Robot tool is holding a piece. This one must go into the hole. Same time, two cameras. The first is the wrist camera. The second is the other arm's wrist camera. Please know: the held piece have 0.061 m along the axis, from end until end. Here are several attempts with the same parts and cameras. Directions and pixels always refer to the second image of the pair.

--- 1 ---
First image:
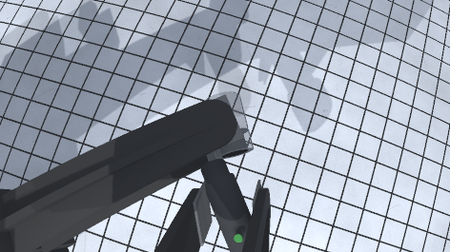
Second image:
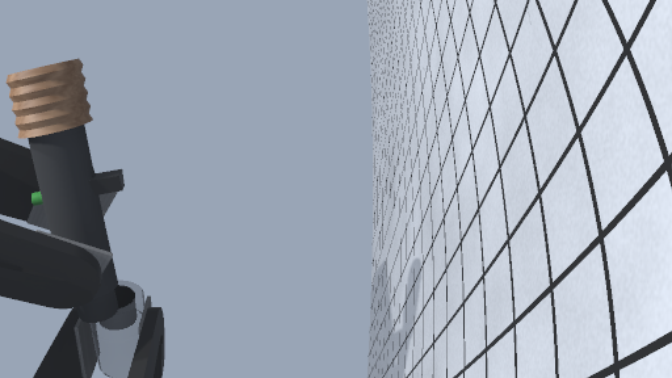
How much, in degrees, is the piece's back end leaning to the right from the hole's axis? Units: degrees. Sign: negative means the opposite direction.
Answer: -4.2
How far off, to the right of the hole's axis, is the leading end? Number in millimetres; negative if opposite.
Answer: -5
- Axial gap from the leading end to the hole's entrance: 2 mm

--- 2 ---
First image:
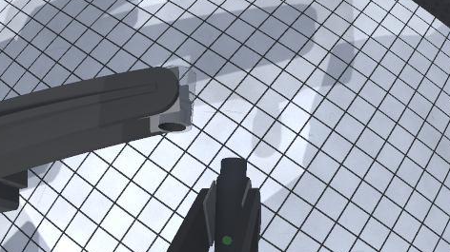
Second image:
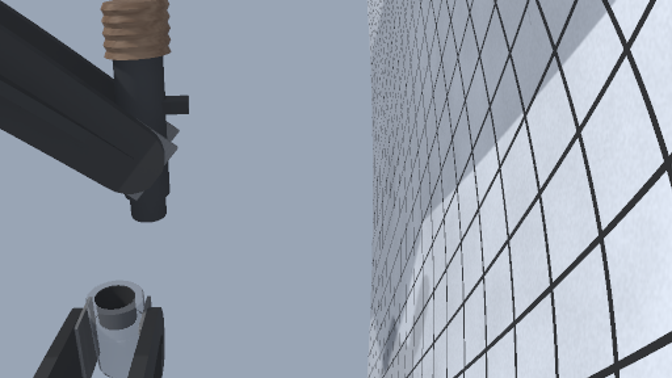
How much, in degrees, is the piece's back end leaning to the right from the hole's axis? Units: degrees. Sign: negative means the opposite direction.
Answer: 0.0
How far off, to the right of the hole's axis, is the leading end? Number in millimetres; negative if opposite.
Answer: +12
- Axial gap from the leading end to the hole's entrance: 12 mm

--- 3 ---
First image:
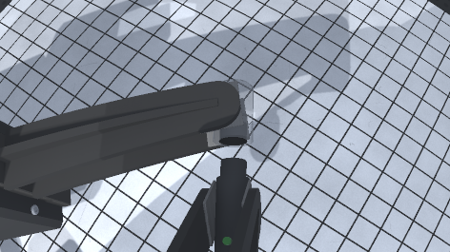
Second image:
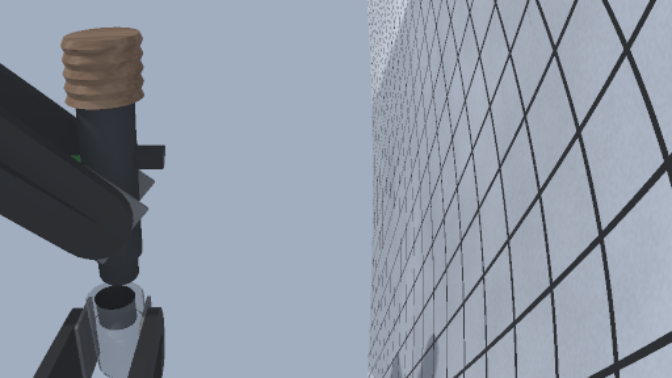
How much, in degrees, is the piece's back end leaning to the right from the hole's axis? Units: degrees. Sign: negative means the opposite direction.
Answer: +1.5
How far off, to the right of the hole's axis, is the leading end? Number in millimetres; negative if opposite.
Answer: +2
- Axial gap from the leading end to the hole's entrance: 7 mm

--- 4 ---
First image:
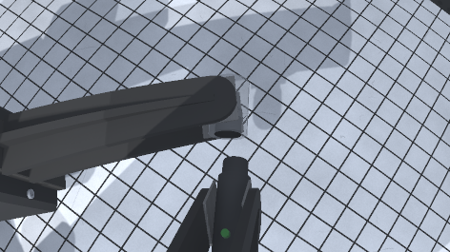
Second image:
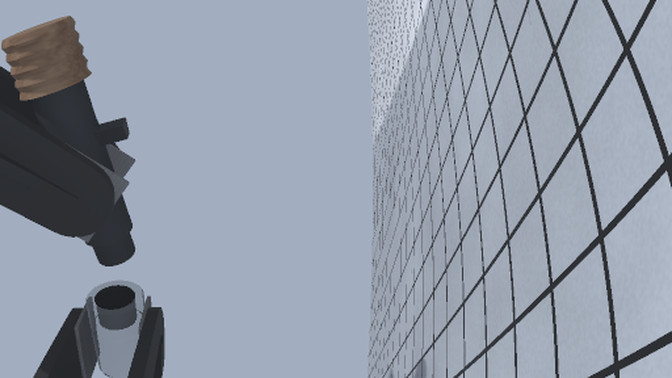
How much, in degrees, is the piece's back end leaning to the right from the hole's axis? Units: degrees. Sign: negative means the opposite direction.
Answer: -11.7
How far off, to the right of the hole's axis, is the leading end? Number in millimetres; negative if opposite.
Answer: +2
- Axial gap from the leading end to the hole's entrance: 11 mm

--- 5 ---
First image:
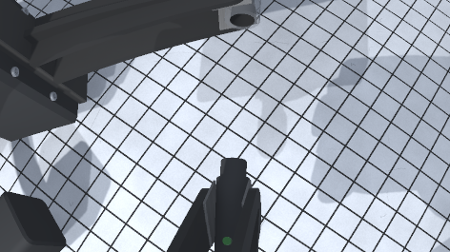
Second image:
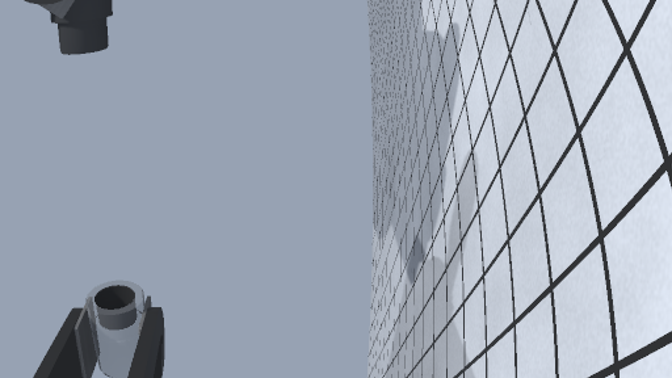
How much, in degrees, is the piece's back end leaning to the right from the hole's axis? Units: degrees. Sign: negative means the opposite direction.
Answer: 0.0
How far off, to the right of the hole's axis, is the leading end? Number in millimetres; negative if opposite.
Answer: 0
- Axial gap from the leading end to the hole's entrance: 64 mm

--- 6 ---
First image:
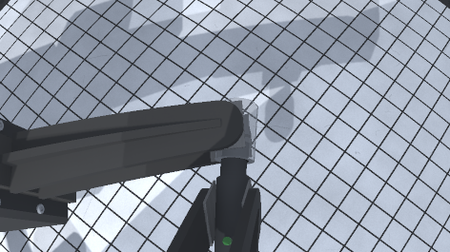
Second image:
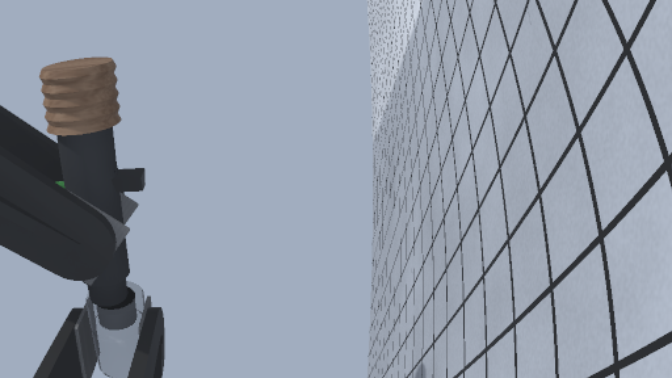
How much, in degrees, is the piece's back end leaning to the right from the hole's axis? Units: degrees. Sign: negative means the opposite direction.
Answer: -0.4
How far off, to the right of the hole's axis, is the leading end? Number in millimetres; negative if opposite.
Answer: -1
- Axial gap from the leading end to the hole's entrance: 0 mm
